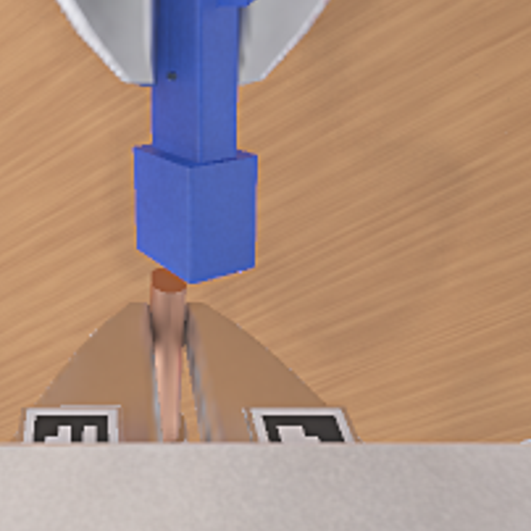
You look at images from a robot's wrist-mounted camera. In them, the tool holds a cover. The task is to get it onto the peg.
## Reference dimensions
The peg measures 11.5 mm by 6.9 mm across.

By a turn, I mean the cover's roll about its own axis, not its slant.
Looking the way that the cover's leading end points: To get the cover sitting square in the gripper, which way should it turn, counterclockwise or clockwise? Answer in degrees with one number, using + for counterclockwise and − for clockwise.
-19.8
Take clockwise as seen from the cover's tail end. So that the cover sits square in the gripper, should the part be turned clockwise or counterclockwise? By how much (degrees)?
19.8° clockwise
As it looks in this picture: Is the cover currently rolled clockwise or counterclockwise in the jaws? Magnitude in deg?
19.8° counterclockwise
